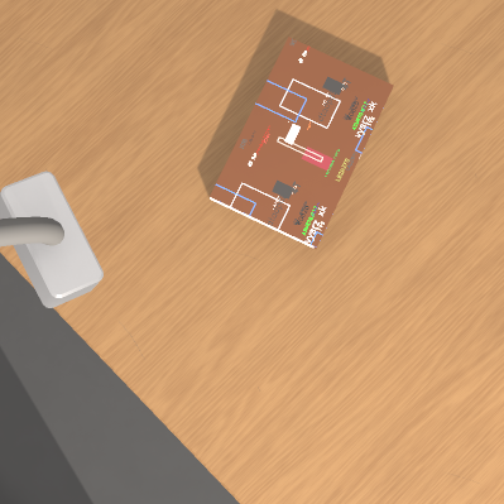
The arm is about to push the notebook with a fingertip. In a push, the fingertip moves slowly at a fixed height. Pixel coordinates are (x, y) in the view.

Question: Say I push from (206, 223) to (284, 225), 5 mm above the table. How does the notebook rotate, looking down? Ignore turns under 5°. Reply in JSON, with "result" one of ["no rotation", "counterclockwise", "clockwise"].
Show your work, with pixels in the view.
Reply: In the view, it goes mostly right.
The center of mass is at (302, 142).
The push's line passes below the center of mass.
Pushing right, below the center of mass, turns it counterclockwise.
Answer: {"result": "counterclockwise"}
